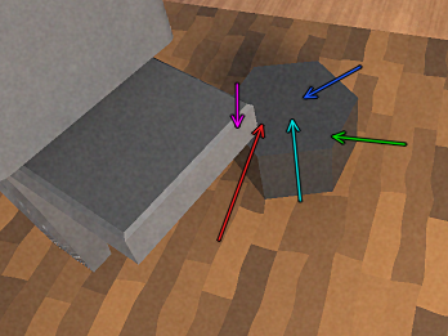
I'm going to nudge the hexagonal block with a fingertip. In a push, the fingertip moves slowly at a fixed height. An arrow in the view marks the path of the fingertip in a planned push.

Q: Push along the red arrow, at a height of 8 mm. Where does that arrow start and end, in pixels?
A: From (218, 240) to (261, 125)

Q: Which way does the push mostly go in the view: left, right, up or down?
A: up

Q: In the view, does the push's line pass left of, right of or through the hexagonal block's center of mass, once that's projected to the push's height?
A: Left of it

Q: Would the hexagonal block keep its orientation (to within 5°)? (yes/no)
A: no
